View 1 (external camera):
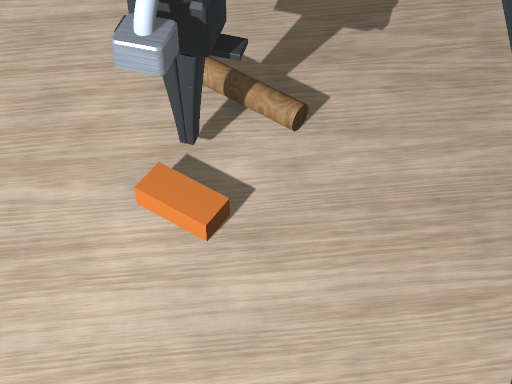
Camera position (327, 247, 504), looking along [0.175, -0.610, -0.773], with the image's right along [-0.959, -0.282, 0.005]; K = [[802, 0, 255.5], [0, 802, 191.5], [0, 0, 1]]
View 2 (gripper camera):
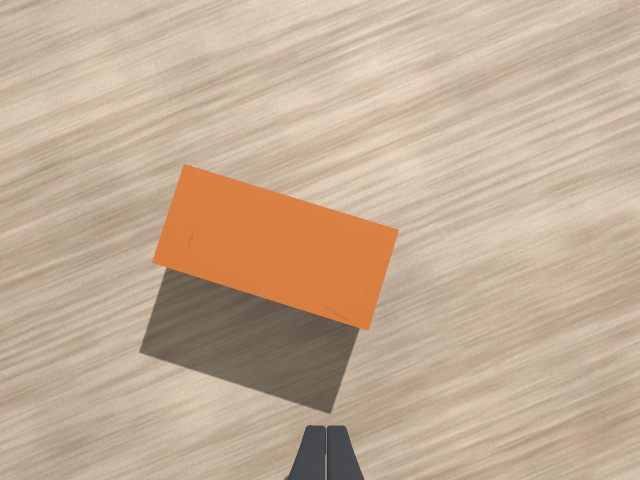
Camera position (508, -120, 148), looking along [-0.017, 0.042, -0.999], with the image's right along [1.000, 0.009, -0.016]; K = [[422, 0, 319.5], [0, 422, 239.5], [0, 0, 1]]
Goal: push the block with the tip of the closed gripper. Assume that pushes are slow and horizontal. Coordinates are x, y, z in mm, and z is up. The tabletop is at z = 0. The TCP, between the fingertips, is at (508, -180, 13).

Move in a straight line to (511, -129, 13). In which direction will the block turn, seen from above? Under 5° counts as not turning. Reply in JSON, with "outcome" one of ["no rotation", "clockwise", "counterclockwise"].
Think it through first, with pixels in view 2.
The push goes from (326, 446) to (338, 285).
In view 2, it goes mostly up.
The center of mass is at (278, 247).
The push's line passes right of the center of mass.
Pushing up, right of the center of mass, turns it counterclockwise.
Answer: {"outcome": "counterclockwise"}

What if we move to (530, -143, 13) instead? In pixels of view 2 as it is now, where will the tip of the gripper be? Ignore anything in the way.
(397, 328)
